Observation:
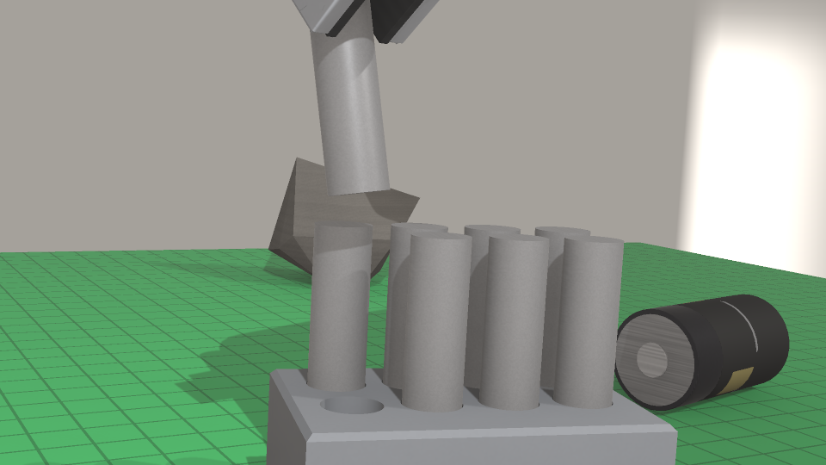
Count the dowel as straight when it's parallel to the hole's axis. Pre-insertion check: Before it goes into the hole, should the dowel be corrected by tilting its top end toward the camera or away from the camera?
Its top end should be tilted 5° toward the camera.

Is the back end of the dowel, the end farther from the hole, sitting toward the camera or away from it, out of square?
Away from it

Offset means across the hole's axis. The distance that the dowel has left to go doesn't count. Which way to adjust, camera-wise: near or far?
Near.

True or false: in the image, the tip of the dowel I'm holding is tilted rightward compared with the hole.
True

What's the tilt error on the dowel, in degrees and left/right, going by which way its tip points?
9° right

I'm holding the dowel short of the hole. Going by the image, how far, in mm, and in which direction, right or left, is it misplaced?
0.7 mm, left

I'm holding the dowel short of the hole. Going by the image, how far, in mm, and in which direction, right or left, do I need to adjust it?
0.7 mm, right

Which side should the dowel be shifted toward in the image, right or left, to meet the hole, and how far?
Right, 0.7 mm
